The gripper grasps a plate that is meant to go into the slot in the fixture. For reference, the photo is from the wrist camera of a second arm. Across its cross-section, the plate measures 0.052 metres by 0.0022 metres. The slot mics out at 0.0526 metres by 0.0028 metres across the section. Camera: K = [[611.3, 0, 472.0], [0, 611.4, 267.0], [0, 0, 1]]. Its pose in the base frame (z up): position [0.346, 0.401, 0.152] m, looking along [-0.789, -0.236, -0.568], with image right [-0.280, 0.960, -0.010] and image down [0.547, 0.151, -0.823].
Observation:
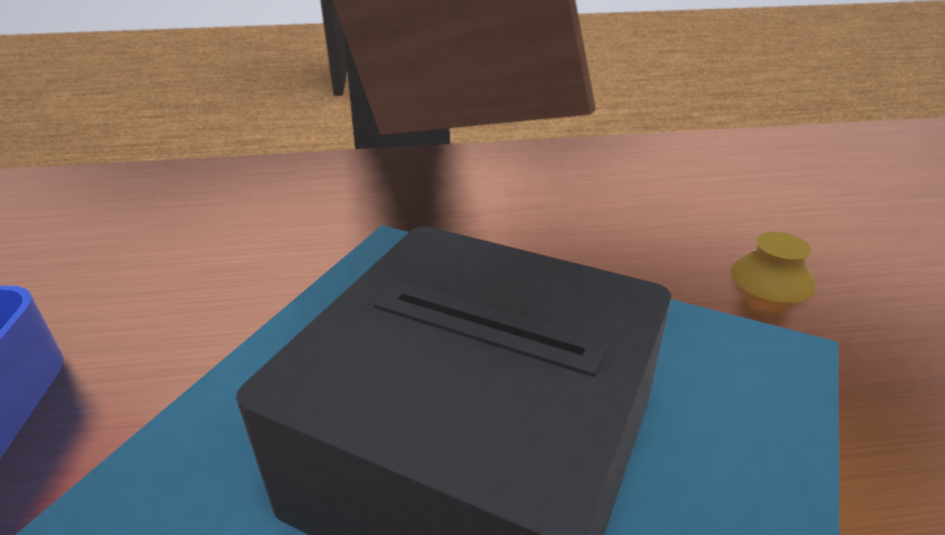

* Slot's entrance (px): (486,322)
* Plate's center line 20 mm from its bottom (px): (446,21)
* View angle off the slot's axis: 50.3 deg
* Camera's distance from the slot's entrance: 15.9 cm
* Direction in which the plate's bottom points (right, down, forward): [0.27, 0.85, 0.45]
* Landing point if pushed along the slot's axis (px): (476,335)
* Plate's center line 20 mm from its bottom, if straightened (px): (474,19)

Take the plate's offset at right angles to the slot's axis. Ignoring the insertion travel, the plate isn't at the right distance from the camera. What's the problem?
It's too close to the camera.

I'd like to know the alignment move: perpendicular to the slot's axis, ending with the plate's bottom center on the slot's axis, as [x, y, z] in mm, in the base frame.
[-5.5, 1.0, 0.0]

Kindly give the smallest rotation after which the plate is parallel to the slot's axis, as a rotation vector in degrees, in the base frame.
[-16, 2, 0]

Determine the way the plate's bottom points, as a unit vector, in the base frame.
[0.04, 0.28, -0.96]

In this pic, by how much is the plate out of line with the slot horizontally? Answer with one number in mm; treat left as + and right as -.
+2.4 mm

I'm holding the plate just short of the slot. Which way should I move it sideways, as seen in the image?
Right.

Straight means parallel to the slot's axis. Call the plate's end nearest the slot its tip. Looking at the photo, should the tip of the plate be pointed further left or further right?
It should be pointed further left.

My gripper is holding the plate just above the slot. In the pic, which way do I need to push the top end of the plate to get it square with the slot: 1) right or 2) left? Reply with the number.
1

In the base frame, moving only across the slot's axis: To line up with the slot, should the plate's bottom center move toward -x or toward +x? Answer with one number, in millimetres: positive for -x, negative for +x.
5.5

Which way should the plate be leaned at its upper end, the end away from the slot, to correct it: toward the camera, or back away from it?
Toward the camera

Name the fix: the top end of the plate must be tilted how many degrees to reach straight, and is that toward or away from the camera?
6.8 degrees toward the camera

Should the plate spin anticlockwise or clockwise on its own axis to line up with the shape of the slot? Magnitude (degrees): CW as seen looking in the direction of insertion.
Anticlockwise, 7.3 deg
